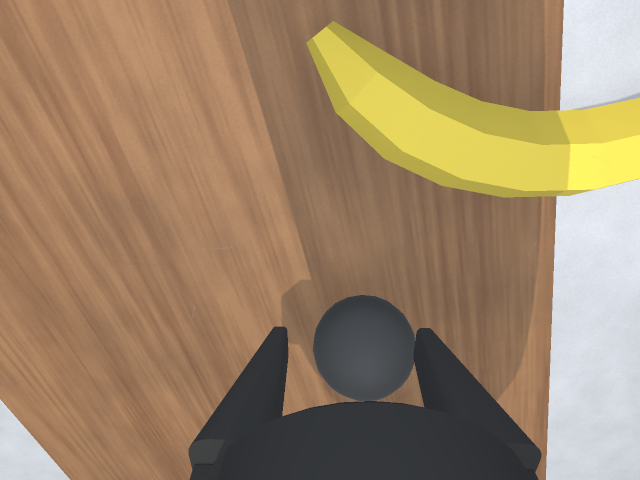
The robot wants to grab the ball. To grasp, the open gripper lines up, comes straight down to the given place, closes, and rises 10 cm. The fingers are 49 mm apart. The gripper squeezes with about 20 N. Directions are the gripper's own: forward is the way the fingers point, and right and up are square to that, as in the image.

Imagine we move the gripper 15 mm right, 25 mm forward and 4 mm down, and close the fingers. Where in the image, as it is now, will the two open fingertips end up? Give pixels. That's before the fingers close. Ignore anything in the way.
(326, 310) and (437, 311)

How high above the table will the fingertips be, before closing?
28 mm

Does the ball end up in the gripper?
No.

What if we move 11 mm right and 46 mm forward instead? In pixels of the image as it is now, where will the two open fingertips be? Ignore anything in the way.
(318, 276) and (419, 277)

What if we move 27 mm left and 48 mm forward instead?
(242, 274) and (341, 274)
